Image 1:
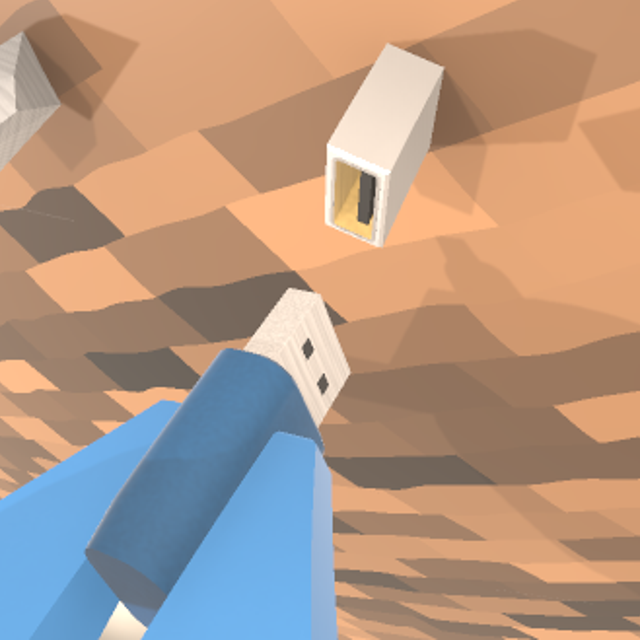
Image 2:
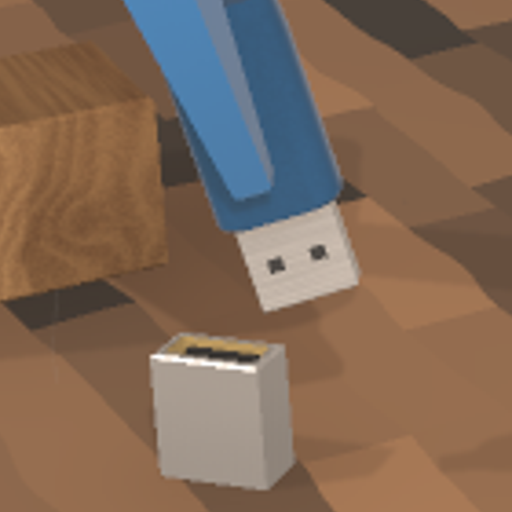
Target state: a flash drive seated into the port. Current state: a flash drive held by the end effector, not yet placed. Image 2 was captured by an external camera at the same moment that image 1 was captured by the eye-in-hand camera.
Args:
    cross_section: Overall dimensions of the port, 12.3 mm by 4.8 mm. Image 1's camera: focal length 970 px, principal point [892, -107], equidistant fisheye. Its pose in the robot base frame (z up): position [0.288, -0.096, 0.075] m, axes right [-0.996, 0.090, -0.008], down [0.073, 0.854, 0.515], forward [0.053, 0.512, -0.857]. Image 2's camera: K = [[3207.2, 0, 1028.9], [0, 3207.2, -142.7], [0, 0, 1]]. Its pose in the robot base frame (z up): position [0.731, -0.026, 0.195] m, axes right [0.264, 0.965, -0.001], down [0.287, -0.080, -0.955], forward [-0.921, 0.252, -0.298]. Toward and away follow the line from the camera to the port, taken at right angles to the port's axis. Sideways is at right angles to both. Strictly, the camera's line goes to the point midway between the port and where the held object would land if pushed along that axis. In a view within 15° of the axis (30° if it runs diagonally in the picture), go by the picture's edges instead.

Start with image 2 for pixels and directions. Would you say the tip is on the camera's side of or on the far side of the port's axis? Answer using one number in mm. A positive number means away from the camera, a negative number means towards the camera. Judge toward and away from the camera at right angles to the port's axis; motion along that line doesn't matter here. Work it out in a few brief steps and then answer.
Image 2: tip at [312, 292], port at [217, 349]
Image 1: tip at [320, 330], port at [354, 201]
Let g be the gap along the axis, d the offset away from image 2's camera, and s the offset to the right in image 2
s ≈ 12.0 mm
In image 2 it looks 5.6 mm out along the axis: 0.9 g + 0.43 d - 0.01 s = 5.6
In image 1 it looks 15.3 mm out along the axis: 0.85 g - 0.36 d + 0.39 s = 15.3
Solving: g = 9.6 mm, d = -6.8 mm
So: -6.8
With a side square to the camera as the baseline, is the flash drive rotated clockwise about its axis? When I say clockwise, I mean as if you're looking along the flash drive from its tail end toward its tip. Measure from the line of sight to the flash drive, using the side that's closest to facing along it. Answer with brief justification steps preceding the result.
Across its tip, its midline runs from [265, 306] to [359, 278]
Square to the camera, that would run from [265, 309] to [359, 275]
So it's rolled about 10° clockwise
So: yes
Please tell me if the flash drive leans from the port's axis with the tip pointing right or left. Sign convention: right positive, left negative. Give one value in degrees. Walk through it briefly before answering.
Tip at [312, 292]
10 mm back along its center line: [287, 220]
If it were straight, that would be at [307, 217]
The difference has a component of 20.0 px left
At about 8.39 px/mm, that's 20.0 / 8.39 = 2.4 mm
Its tail end leans asin(2.4 / 10) = 14° that way, so its tip points right
So: +14
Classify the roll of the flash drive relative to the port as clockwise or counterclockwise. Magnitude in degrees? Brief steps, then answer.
Across its tip, its midline runs from [265, 306] to [359, 278]
Matched to the port, that would run from [270, 296] to [354, 287]
So it's rolled about 25° counterclockwise
So: counterclockwise, 25 degrees
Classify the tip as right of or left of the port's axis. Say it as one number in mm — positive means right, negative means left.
+12.0
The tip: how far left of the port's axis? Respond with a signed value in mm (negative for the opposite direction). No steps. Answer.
-12.0
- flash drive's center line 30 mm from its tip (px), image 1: [194, 526]
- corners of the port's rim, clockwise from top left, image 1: [336, 159], [377, 177], [371, 240], [333, 223]
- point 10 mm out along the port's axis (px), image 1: [318, 273]
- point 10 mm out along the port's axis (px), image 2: [211, 276]
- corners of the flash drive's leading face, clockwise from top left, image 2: [266, 299], [360, 270], [359, 285], [264, 314]
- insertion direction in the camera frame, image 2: [0.00, 0.95, 0.30]
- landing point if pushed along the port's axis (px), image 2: [317, 362]
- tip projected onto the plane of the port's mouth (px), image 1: [349, 266]
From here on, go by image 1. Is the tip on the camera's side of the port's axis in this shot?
no
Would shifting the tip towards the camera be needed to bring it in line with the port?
yes
